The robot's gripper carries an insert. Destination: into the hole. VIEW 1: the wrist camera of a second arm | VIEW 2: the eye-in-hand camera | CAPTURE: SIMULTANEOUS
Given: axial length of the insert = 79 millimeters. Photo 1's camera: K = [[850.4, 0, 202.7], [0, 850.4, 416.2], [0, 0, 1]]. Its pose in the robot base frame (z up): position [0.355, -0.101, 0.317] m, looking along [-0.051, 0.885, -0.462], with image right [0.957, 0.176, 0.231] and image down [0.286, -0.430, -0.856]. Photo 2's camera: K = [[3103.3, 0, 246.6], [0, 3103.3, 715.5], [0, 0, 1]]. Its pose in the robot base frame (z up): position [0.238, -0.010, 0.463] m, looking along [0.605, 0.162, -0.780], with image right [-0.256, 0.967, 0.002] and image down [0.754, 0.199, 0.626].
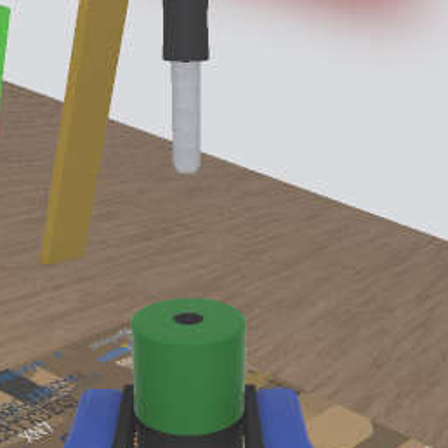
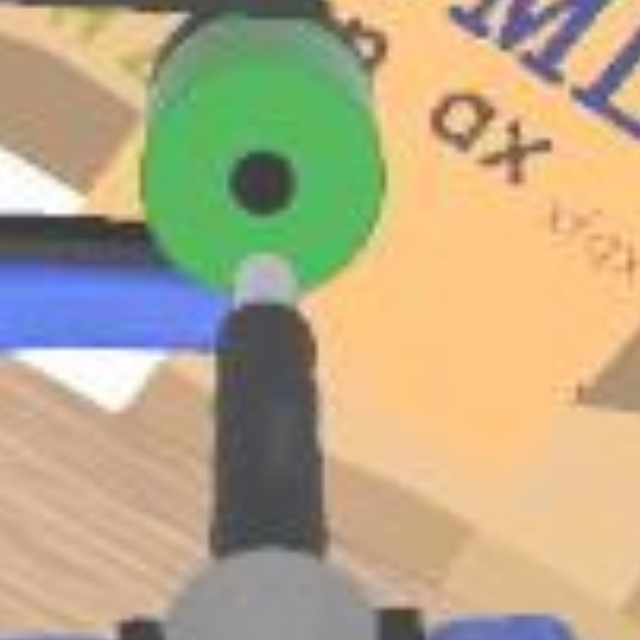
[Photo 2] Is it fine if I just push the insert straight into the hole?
Yes. It's lined up and straight, so slide it straight in.
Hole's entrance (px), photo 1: (188, 318)
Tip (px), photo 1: (187, 170)
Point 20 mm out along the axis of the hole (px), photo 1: (187, 185)
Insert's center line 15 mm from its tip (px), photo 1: (185, 53)
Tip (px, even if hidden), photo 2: (264, 277)
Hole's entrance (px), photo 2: (262, 183)
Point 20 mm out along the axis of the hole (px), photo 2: (264, 267)
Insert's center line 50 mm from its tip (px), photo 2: (269, 580)
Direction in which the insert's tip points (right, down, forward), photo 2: [0.00, -0.43, 0.90]
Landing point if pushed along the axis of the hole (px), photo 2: (262, 183)
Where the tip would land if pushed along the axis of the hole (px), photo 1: (188, 318)
